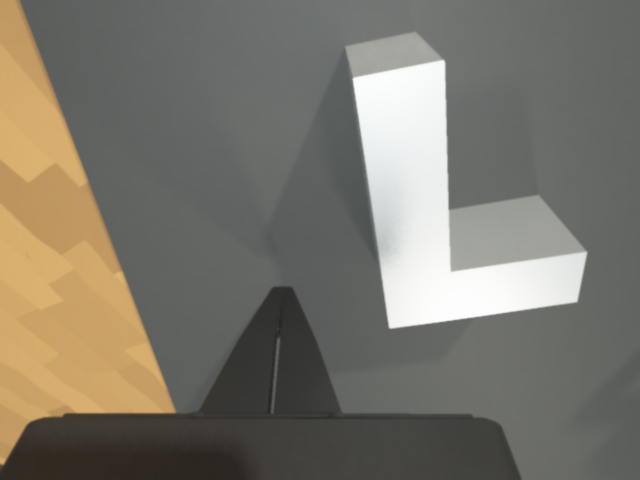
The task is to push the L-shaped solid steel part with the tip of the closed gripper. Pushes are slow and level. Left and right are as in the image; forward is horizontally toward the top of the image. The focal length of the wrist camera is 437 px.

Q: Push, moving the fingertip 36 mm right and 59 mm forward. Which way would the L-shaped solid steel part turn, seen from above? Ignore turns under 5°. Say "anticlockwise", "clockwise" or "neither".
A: clockwise

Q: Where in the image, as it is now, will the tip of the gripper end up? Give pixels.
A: (398, 136)

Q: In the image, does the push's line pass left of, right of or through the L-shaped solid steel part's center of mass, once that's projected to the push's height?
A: Left of it

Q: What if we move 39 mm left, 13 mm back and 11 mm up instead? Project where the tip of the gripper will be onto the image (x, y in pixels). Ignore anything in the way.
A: (175, 338)

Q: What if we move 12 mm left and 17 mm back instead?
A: (254, 323)

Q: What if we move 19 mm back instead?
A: (285, 327)
